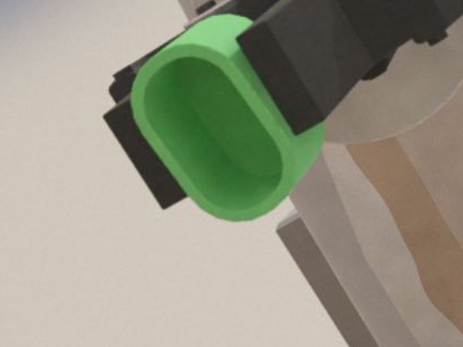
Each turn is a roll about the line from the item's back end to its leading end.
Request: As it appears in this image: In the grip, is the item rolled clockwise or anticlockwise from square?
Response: Anticlockwise

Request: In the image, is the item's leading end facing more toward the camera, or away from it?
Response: Toward
